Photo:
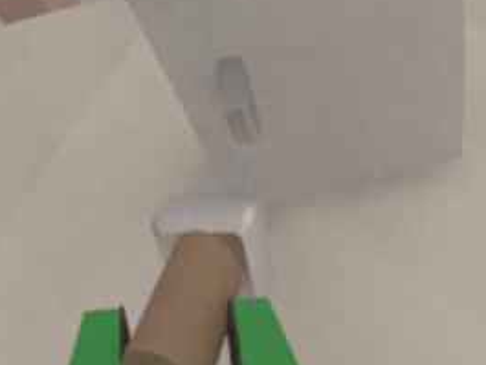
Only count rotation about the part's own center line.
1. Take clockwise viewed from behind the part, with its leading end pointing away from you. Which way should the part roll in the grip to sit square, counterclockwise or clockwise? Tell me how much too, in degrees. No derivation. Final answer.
12° clockwise
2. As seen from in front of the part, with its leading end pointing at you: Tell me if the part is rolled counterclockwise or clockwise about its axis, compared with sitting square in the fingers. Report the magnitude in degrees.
12° clockwise
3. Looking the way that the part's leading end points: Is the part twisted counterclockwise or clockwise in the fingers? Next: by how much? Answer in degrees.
12° counterclockwise
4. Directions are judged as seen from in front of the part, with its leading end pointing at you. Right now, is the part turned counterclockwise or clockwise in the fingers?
Clockwise
